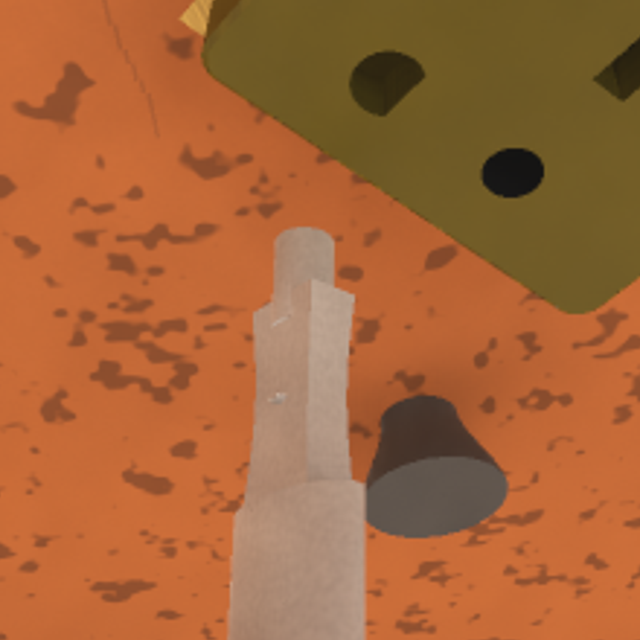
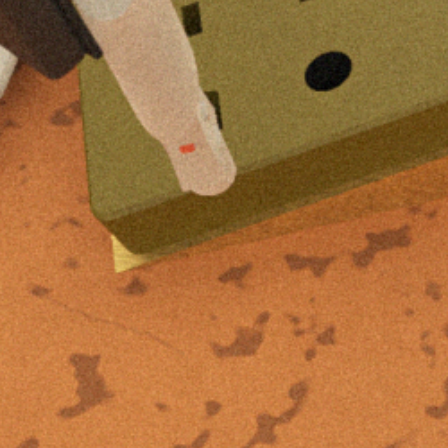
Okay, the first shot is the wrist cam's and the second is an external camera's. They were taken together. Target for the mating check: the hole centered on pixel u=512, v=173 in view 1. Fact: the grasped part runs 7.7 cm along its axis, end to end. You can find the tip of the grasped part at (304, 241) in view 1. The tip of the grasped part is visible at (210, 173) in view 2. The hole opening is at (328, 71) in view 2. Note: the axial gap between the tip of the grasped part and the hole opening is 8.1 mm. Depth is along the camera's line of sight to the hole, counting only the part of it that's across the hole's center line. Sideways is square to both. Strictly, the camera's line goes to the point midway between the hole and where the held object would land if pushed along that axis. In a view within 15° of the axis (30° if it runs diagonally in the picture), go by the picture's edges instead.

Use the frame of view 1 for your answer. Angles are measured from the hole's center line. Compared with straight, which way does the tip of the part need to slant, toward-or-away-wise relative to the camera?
Away from the camera
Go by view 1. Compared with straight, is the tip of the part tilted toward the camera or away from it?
The tip is tilted 20° toward the camera.
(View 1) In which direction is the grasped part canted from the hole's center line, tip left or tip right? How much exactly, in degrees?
right, 1°
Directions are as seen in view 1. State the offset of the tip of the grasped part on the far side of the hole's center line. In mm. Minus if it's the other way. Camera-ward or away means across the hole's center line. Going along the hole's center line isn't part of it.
2
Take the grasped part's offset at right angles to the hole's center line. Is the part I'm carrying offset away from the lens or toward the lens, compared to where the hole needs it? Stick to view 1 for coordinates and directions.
It's offset away from the lens.
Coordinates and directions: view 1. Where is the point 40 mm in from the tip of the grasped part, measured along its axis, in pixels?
(294, 606)
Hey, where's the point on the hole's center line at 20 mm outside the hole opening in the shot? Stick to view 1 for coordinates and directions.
(529, 292)
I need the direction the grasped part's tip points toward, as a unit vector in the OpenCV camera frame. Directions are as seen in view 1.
[0.03, -0.86, 0.51]
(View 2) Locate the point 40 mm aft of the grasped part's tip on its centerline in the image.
(141, 34)
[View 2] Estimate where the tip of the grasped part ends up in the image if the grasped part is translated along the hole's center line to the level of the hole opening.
(237, 205)
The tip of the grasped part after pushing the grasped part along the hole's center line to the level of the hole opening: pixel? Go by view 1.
(307, 196)
